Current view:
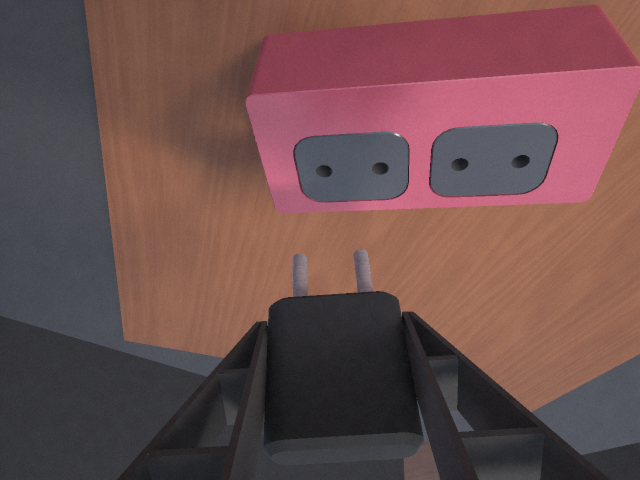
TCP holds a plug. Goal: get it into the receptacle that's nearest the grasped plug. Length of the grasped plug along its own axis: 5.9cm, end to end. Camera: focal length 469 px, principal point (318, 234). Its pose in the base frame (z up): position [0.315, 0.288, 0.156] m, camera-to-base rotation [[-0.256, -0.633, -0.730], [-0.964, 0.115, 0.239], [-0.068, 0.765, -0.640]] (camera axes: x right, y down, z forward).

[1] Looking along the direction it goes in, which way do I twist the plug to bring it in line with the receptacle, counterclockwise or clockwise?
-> Twist it 4° counterclockwise.

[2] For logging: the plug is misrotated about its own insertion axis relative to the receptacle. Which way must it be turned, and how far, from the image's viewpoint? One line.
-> counterclockwise 4 degrees

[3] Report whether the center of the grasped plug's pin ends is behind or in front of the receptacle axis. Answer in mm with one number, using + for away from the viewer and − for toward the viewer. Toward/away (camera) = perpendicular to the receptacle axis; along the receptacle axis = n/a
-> 8.6

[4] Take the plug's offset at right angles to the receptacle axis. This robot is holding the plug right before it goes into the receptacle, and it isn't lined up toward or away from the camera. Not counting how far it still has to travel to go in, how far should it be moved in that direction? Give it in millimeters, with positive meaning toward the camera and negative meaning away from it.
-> +8.6 mm

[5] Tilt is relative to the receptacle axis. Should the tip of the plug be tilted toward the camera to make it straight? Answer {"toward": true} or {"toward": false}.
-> {"toward": true}

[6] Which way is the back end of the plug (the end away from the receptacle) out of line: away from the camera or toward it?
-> Toward it

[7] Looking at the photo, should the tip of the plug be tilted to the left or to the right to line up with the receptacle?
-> To the right.

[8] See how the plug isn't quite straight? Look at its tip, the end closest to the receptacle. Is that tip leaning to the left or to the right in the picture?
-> Left

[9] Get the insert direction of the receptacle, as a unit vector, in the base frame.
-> [0.00, 0.00, -1.00]

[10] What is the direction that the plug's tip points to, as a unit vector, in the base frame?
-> [-0.01, 0.11, -0.99]

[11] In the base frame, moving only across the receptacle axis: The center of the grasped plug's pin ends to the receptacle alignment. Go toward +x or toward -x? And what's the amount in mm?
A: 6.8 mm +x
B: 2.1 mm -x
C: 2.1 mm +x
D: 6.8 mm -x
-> A

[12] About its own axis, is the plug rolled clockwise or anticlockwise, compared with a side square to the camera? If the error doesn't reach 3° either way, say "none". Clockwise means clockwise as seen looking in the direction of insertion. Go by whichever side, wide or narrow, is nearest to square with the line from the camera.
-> none

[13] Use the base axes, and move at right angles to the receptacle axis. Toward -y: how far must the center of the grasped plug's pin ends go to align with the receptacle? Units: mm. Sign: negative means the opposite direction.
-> 7.8

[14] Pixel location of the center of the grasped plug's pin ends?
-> (330, 254)

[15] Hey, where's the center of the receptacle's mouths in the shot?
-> (352, 170)

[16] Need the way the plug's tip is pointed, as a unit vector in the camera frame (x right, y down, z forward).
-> [-0.04, -0.74, 0.67]

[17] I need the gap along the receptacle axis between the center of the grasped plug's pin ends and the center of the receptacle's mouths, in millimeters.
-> 30.0 mm

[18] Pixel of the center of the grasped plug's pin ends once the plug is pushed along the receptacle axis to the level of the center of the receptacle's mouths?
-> (334, 187)
